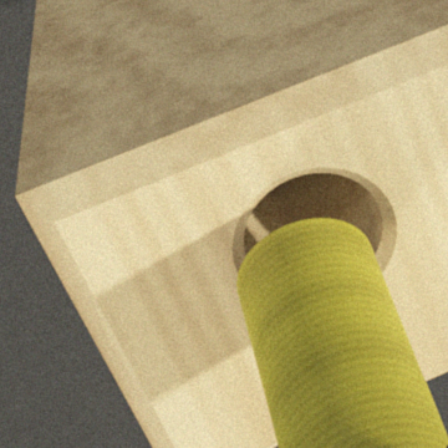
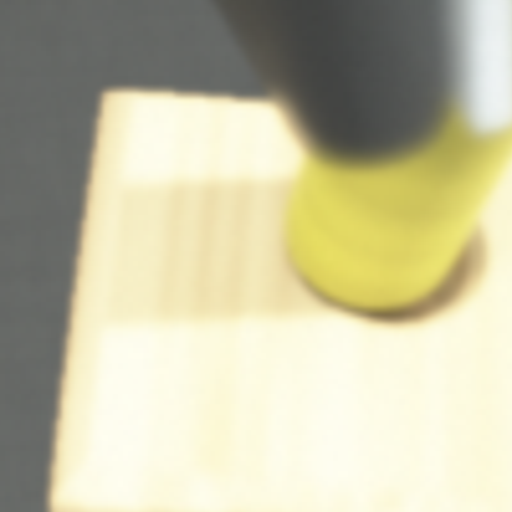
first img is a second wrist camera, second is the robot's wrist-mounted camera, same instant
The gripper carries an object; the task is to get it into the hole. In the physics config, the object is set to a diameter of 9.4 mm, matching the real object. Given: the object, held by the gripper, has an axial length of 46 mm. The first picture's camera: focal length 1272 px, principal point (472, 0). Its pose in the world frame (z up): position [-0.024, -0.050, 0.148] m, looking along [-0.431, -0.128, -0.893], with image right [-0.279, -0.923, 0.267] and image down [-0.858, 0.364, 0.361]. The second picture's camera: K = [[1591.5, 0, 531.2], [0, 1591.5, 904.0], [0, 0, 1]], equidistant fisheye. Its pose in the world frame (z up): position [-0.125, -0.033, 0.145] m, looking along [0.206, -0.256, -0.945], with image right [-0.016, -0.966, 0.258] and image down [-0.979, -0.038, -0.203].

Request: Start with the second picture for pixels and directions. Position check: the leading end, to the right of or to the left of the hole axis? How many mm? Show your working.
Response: Leading end at (370, 227), hole at (388, 243)
Gap along the axis ≈ 2.1 mm
Pushed straight in, it lands at (364, 249)
Its miss has a component of 20.8 px to the left
Scale that way ≈ 18.12 px/mm
Offset = 20.8 / 18.12 = 1.1 mm
Answer: left, 1.1 mm
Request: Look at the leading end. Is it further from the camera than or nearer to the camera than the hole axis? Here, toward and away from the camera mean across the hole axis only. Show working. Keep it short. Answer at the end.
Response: The second picture: leading end at (370, 227), hole at (388, 243)
The first picture: leading end at (306, 272), hole at (316, 240)
Let g be the gap along the axis, d the offset away from the second picture's camera, and s the offset to the right in the second picture
s ≈ -1.1 mm
In the second picture it looks 0.6 mm out along the axis: 0.6 g + 0.8 d + 0.01 s = 0.6
In the first picture it looks 1.8 mm out along the axis: 0.55 g - 0.83 d + 0.1 s = 1.8
Solving: g = 2.2 mm, d = -0.9 mm
Answer: nearer
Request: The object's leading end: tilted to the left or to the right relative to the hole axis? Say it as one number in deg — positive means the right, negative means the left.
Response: -3
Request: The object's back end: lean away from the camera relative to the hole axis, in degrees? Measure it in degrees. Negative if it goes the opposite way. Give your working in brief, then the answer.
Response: If it were straight, the object would be seen about 37° from end-on
It's seen about 27° from end-on
Its back end leans 37 - 27 = 10° nearer to the camera, so its leading end points further from the camera
Answer: -10
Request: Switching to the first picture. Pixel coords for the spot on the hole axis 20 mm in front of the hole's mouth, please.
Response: (373, 433)
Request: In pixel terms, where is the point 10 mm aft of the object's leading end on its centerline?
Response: (342, 383)
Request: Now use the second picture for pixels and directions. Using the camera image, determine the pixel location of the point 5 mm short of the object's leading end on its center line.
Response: (388, 188)
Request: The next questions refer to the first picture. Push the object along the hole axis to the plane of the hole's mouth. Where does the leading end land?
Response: (301, 255)
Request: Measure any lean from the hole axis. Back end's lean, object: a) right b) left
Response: a
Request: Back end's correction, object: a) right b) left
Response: b
